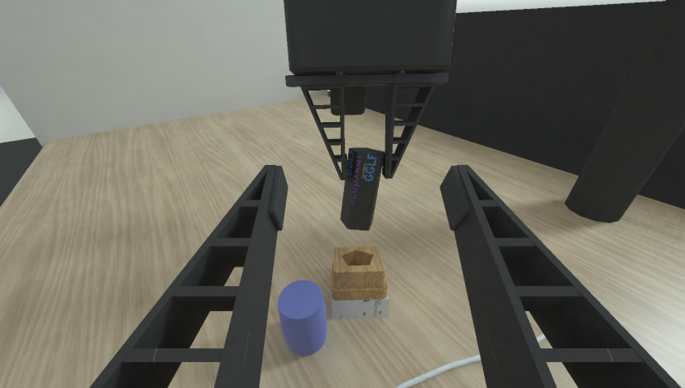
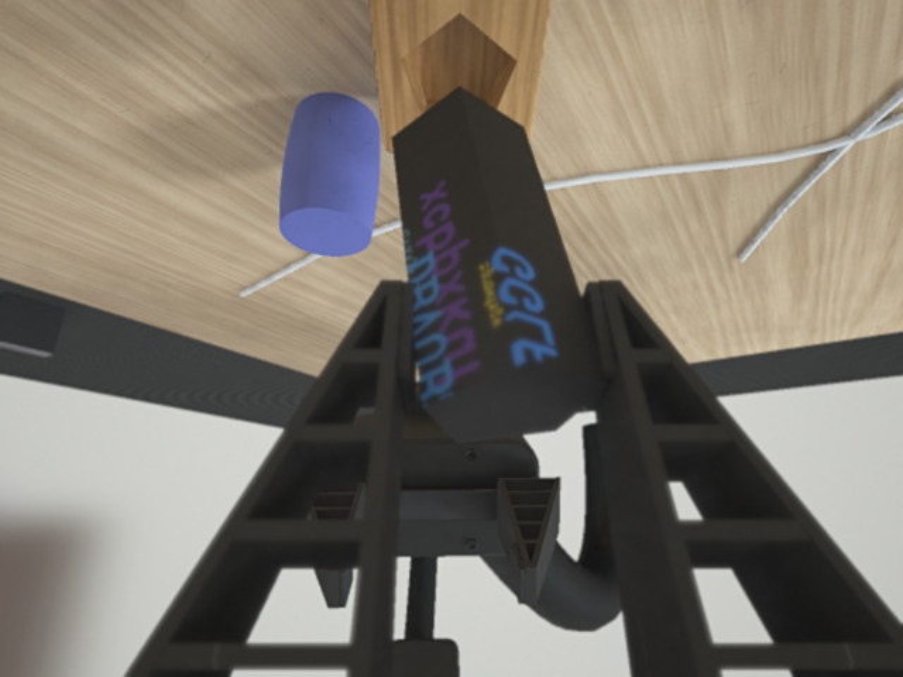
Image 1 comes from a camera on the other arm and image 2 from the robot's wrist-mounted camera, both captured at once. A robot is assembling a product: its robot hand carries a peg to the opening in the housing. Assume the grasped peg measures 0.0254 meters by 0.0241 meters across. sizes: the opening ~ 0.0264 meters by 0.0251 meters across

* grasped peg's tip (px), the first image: (356, 223)
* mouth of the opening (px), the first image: (357, 258)
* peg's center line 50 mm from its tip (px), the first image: (366, 158)
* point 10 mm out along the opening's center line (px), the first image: (357, 246)
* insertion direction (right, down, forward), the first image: [0.02, 0.97, 0.26]
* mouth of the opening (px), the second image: (458, 79)
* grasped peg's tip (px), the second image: (458, 150)
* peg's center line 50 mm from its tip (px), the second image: (506, 373)
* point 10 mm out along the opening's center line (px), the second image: (458, 101)
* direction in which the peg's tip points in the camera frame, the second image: [-0.13, -0.84, 0.53]
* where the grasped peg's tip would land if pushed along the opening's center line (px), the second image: (456, 79)
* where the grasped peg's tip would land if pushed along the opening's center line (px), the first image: (357, 258)
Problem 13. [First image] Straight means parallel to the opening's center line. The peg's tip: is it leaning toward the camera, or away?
away
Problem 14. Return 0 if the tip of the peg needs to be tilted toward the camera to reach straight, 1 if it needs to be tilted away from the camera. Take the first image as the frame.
0
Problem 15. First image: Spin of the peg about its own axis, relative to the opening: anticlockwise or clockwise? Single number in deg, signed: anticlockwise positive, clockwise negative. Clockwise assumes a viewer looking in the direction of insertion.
1
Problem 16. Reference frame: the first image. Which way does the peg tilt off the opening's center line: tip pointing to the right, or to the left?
left
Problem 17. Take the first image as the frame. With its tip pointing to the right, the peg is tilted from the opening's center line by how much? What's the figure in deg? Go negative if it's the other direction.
-8
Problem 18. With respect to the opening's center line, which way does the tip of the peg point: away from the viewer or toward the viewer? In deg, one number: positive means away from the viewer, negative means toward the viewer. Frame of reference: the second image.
-6
